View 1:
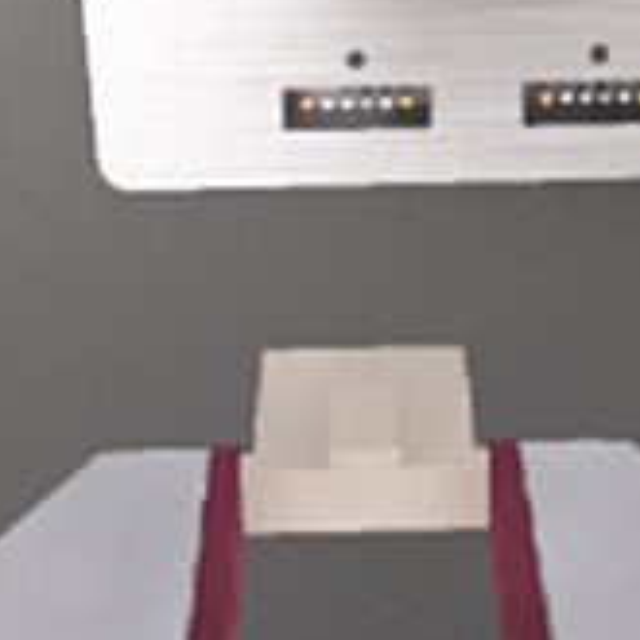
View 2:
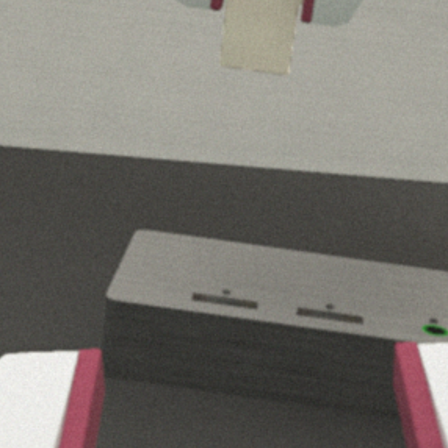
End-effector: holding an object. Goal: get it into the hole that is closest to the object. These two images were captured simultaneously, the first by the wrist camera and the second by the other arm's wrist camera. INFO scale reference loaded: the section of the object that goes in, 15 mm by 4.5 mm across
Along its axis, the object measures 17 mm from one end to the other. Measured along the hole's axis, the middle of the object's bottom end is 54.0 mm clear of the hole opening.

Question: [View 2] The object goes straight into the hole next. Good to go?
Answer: Yes. It's lined up and straight, so slide it straight in.

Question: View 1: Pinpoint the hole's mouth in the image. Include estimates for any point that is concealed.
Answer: (356,108)

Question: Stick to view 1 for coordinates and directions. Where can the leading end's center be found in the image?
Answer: (362,372)

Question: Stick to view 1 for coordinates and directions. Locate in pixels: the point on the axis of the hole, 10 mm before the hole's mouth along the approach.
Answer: (357,146)

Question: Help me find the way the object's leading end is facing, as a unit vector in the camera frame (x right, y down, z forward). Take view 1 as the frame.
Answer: [-0.01, -0.47, 0.88]

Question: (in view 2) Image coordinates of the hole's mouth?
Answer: (224,301)

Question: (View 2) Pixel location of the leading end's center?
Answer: (254,69)

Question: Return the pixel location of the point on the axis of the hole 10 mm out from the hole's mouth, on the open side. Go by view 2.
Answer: (229,260)

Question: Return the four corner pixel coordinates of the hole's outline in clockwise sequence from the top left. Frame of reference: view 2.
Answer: (192,292), (258,301), (257,309), (190,300)

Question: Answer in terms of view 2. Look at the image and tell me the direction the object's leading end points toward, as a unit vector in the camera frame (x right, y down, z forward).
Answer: [-0.12, 0.93, 0.35]

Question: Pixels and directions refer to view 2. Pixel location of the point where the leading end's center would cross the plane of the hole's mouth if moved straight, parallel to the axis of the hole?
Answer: (224,301)

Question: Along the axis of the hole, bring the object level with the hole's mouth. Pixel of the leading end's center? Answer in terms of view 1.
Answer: (356,108)
